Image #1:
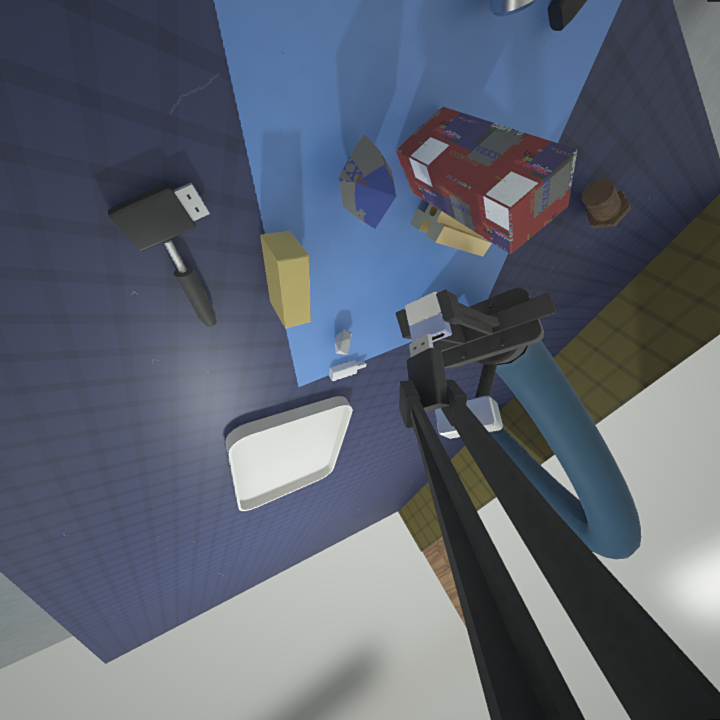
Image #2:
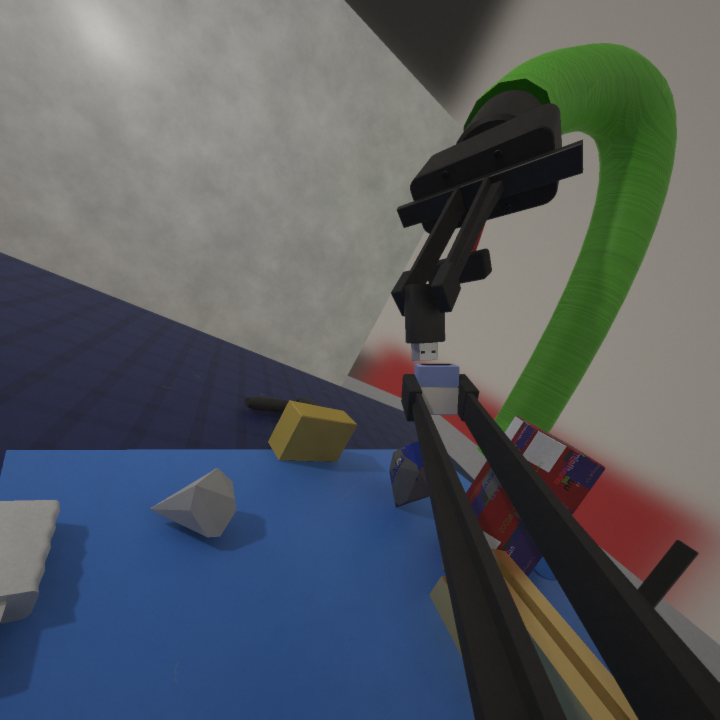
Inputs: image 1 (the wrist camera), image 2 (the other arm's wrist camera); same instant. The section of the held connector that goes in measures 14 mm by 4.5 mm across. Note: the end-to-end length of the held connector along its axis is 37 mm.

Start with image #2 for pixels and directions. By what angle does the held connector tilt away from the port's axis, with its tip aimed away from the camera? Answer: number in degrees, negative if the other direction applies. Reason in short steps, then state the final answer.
If it were straight, the held connector would be seen about 82° from end-on
It's seen about 85° from end-on
Its back end leans 85 - 82 = 3° away from the camera, so its tip points towards the camera
Answer: -3
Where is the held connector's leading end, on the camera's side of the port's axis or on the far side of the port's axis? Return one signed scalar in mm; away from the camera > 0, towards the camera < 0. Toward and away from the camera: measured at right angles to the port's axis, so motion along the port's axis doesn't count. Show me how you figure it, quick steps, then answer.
Image #2: tip at (426, 360), port at (436, 364)
Image #1: tip at (421, 339), port at (432, 338)
Let g be the gap along the axis, d the offset away from image #2's camera, and s the offset to the right in image #2
s ≈ -5.1 mm
In image #2 it looks 2.0 mm out along the axis: 0.99 g + 0.15 d = 2.0
In image #1 it looks -0.9 mm out along the axis: 0.92 g - 0.38 d - 0.04 s = -0.9
Solving: g = 1.2 mm, d = 5.7 mm
Answer: 5.7
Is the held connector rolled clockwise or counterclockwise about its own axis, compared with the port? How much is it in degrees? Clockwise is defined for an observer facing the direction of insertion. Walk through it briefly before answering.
Across its tip, its midline runs from (413, 361) to (437, 359)
Matched to the port, that would run from (412, 360) to (439, 359)
So it's rolled about 20° counterclockwise
Answer: Counterclockwise, 20°
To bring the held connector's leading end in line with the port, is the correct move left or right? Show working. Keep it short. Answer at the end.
Tip at (426, 360), port at (436, 364)
Gap along the axis ≈ 1.2 mm
Pushed straight in, it lands at (425, 362)
Its miss has a component of 10.6 px left
Scale that way ≈ 2.08 px/mm
Offset = 10.6 / 2.08 = 5.1 mm
Answer: Right
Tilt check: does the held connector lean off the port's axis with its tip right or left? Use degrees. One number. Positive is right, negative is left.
4
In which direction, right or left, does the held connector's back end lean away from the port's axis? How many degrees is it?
Left, 4°
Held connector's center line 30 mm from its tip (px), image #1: (428, 393)
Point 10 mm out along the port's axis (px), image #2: (437, 344)
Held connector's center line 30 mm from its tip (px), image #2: (424, 300)
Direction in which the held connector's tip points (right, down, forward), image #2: [0.05, 1.00, 0.08]
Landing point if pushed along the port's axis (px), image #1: (420, 337)
